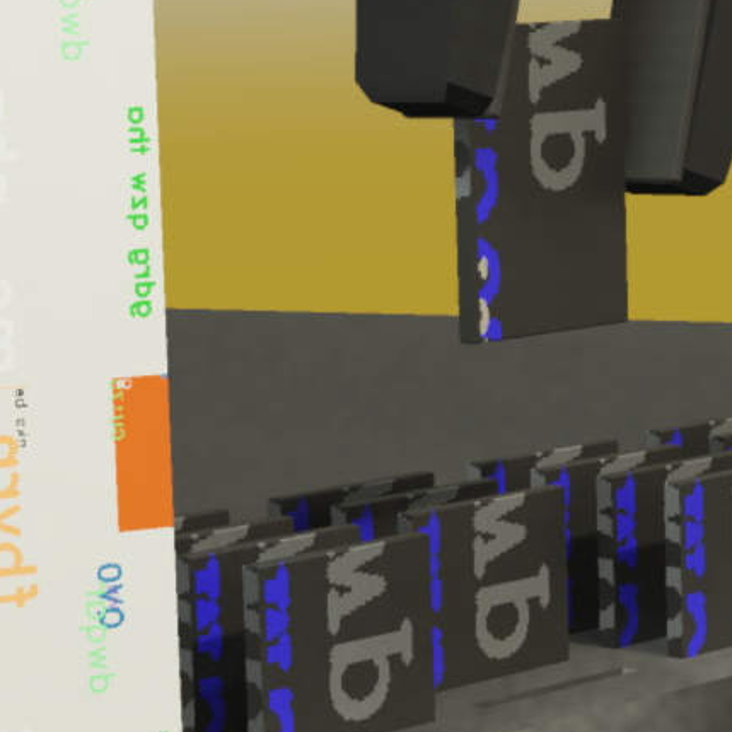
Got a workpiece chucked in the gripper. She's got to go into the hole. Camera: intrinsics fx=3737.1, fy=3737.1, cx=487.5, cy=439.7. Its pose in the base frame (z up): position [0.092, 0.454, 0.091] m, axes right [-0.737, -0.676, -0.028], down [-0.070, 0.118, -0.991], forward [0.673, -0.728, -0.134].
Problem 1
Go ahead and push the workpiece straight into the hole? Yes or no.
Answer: Yes. It's lined up and straight, so slide it straight in.
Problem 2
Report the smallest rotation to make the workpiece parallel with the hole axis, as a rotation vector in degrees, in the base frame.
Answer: [0, 0, 0]
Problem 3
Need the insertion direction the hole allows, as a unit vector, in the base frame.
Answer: [0.00, 0.00, -1.00]
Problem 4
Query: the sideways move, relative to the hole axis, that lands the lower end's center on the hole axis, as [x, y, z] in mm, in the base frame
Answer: [0.0, -0.2, 0.0]
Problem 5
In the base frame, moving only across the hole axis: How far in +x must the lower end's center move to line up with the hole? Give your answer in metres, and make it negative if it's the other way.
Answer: 0.0000
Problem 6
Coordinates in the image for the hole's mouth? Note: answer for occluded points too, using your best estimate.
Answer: (556, 687)
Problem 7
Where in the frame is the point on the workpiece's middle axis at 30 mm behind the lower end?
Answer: (538, 42)
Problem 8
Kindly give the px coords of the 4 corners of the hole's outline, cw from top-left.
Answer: (469, 705), (622, 667), (639, 669), (486, 708)
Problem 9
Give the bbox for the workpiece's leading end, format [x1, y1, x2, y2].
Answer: [459, 321, 628, 344]
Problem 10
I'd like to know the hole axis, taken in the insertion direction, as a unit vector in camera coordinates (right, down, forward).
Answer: [0.03, 0.99, 0.13]
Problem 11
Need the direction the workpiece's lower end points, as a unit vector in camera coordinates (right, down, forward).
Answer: [0.03, 0.99, 0.13]
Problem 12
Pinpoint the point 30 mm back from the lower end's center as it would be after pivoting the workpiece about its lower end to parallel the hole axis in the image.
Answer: (538, 42)
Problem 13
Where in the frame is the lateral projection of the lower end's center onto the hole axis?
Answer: (546, 332)
